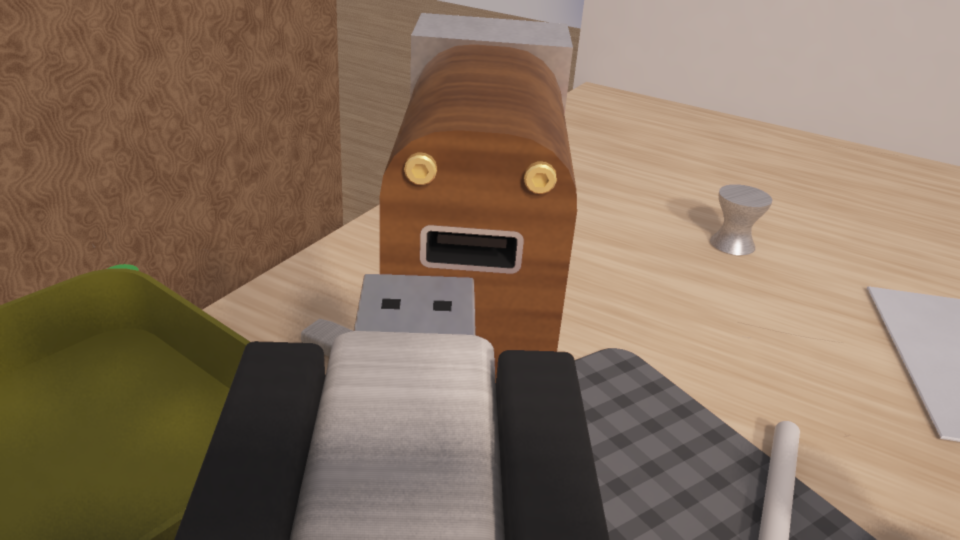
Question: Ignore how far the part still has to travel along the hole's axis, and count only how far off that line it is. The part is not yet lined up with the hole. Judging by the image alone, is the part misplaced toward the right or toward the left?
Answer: Toward the left
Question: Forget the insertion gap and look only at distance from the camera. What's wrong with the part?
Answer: Too close to the camera.
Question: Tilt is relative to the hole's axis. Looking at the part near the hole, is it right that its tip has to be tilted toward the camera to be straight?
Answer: No
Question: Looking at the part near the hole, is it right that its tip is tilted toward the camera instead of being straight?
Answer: Yes
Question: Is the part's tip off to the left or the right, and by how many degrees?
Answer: The left, 4°
